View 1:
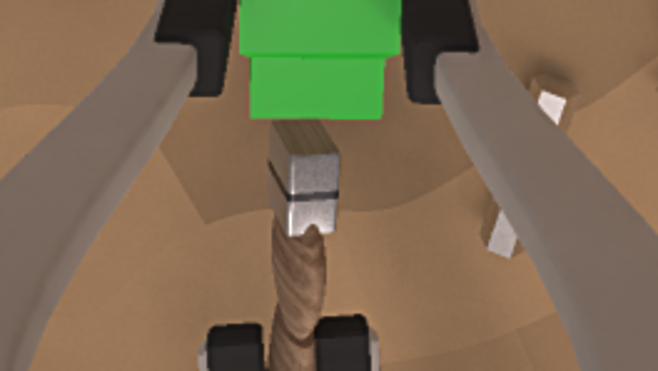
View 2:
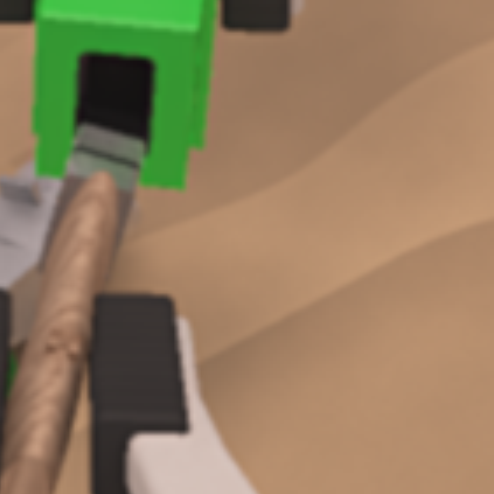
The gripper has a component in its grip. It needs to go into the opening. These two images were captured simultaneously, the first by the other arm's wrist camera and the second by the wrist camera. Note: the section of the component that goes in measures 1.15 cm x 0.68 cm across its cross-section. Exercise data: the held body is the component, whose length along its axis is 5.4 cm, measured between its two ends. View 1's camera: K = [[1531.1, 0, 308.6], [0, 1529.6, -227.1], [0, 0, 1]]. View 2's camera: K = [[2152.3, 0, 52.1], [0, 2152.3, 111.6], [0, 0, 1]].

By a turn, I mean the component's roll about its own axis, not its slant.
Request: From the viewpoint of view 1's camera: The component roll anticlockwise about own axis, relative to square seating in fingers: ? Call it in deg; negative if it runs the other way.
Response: +13.2

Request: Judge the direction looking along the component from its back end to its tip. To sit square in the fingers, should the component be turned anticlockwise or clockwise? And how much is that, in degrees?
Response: 13.2° anticlockwise
